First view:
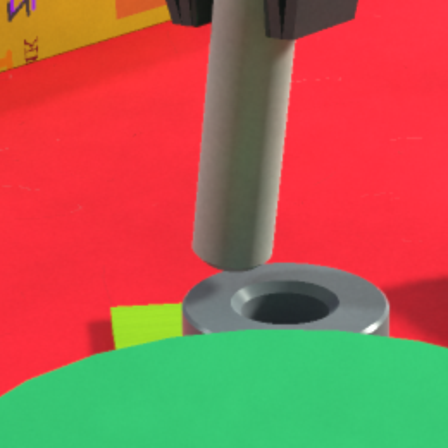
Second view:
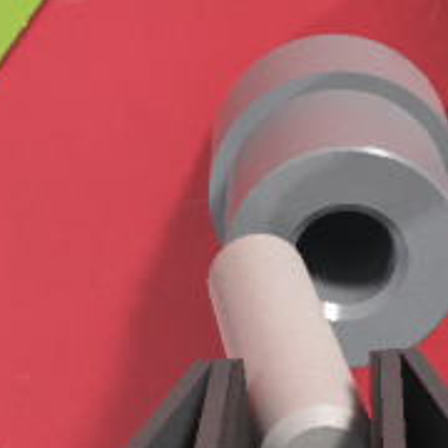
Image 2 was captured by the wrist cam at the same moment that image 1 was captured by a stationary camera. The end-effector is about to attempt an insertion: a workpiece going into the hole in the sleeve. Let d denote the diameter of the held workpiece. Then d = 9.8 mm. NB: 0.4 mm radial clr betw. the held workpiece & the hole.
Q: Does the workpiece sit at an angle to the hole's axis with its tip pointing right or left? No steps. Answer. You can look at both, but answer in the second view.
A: left
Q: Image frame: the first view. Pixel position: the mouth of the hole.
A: (284,301)
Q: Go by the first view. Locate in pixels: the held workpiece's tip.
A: (231,257)
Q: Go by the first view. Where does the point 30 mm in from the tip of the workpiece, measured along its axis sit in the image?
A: (253,31)
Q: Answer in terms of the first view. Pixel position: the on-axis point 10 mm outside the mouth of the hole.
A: (284,224)
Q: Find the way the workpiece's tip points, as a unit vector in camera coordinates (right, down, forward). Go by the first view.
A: [-0.05, 0.90, 0.43]
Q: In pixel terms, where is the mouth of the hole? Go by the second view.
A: (345,263)
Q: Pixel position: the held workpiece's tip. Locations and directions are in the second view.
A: (255,275)
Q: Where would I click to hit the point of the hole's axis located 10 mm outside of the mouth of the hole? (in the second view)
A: (351,305)
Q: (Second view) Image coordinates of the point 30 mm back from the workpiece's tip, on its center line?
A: (306,420)
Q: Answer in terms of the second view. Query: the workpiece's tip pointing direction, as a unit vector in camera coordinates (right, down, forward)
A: [-0.14, -0.46, 0.88]
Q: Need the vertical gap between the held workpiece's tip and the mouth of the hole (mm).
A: 3 mm
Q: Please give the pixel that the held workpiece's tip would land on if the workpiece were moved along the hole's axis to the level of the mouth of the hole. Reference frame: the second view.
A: (255,262)
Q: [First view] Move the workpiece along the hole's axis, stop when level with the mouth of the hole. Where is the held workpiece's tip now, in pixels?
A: (231,280)
